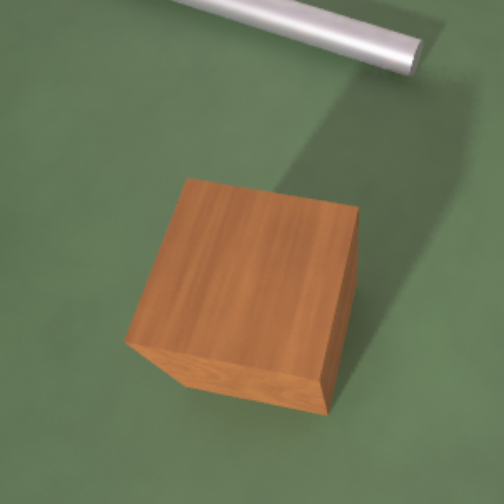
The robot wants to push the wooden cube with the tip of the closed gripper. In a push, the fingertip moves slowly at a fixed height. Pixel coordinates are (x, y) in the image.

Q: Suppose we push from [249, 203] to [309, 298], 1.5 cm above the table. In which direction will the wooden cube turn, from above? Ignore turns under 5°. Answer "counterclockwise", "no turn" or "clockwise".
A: clockwise
